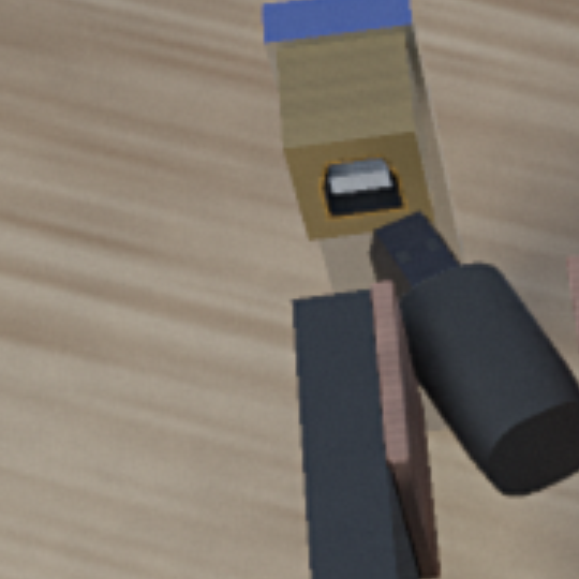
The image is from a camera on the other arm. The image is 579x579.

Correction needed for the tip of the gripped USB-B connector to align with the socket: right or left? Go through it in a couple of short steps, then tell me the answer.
Leading end at (401, 242), socket at (360, 187)
Gap along the axis ≈ 6.9 mm
Pushed straight in, it lands at (397, 199)
Its miss has a component of 35.3 px right
Scale that way ≈ 9.09 px/mm
Offset = 35.3 / 9.09 = 3.9 mm
So: Left
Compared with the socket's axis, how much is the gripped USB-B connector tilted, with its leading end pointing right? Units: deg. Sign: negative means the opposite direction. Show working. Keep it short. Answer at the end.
Leading end at (401, 242)
30 mm back along its center line: (523, 419)
If it were straight, that would be at (422, 445)
The difference has a component of 103.9 px right
At about 9.64 px/mm, that's 103.9 / 9.64 = 10.8 mm
Its tail end leans asin(10.8 / 30) = 21° that way, so its leading end points left
So: -21
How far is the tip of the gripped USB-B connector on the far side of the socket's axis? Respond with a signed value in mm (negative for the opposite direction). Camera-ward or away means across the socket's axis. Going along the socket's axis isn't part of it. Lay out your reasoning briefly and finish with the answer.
Leading end at (401, 242), socket at (360, 187)
Gap along the axis ≈ 6.9 mm
Pushed straight in, it lands at (397, 199)
Its miss has a component of 13.9 px away from the camera
Scale that way ≈ 6.83 px/mm
Offset = 13.9 / 6.83 = 2.0 mm
So: 2.0
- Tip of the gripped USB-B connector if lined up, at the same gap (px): (364, 230)
